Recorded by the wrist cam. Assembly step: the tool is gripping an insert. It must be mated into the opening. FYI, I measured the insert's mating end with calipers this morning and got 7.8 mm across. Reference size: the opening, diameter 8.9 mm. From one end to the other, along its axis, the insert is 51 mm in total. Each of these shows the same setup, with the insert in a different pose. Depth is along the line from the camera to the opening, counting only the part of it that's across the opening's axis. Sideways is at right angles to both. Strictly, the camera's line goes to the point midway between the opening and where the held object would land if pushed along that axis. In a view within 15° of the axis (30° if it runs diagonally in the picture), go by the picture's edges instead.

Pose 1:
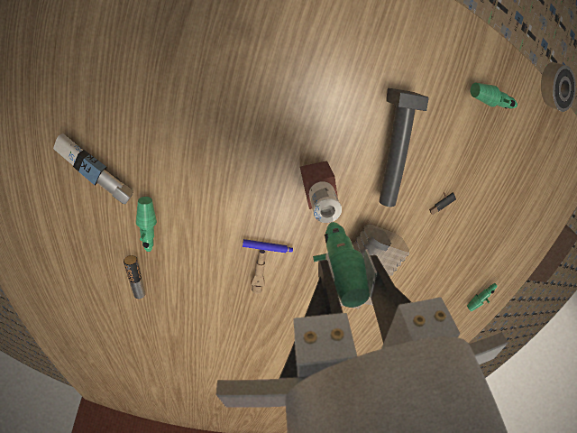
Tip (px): [332, 226]

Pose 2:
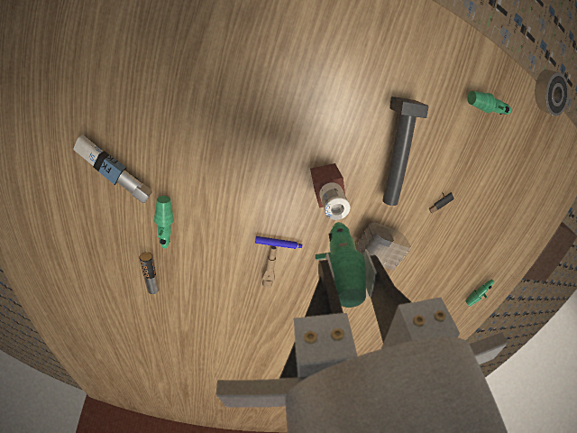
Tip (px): [338, 226]

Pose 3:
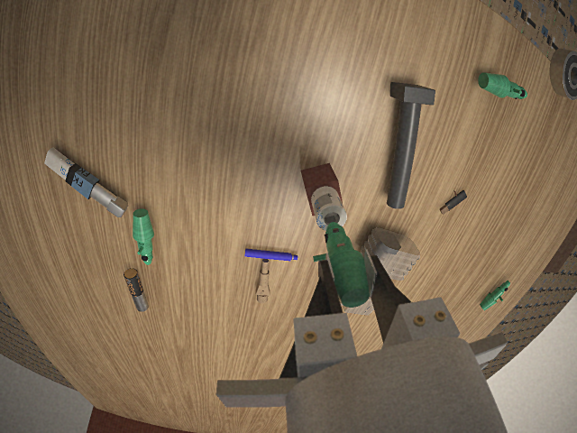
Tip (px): [332, 226]

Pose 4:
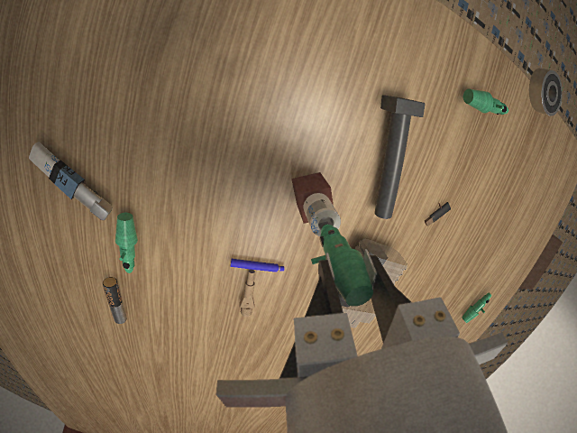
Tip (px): [326, 228]
